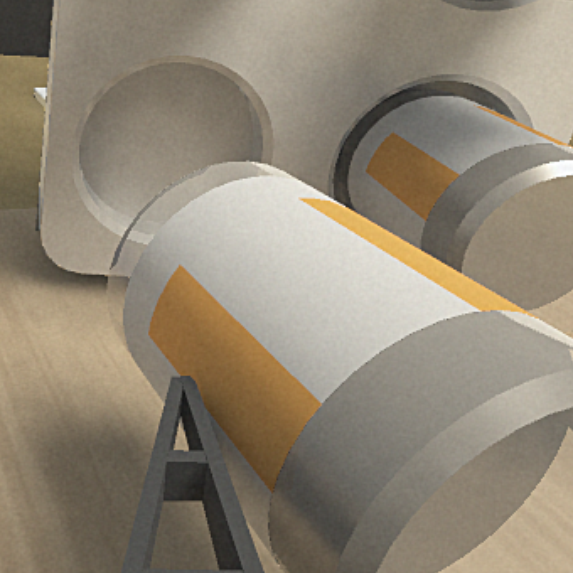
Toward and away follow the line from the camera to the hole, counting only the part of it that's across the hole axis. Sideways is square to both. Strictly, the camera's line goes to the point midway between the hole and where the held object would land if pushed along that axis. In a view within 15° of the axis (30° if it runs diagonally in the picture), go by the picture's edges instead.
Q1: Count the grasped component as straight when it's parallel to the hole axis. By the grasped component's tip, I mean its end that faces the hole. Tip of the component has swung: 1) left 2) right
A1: 1

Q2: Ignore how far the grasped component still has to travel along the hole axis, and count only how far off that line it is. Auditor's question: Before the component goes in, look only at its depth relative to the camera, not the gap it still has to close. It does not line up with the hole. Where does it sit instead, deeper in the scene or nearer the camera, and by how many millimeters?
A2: Nearer the camera, 4.4 mm

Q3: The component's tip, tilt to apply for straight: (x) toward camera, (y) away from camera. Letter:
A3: y

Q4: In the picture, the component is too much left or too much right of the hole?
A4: Too much left

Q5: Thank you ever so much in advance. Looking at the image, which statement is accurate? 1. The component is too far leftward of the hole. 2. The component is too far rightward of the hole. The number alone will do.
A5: 1
